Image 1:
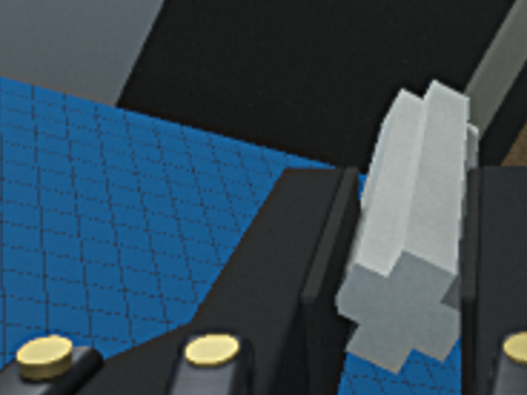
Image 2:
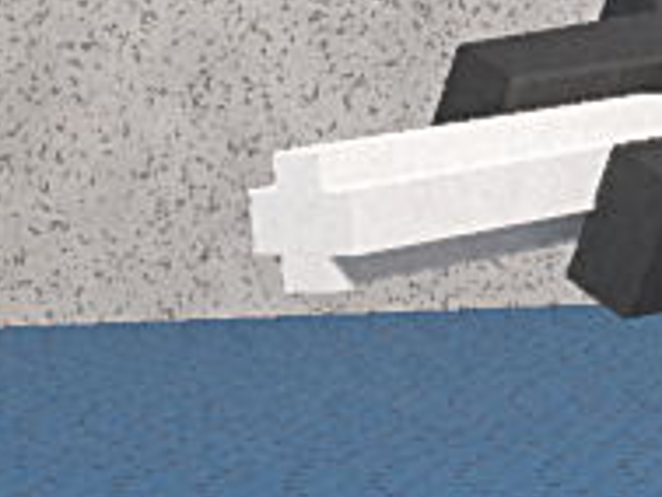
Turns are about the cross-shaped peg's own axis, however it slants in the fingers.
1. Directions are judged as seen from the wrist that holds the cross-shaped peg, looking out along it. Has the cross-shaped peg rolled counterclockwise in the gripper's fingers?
no
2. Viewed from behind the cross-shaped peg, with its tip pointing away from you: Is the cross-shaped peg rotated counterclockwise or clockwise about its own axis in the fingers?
clockwise
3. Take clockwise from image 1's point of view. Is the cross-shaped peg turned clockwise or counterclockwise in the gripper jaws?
clockwise
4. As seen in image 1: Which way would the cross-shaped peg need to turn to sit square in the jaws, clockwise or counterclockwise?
counterclockwise
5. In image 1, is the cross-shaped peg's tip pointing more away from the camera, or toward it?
away
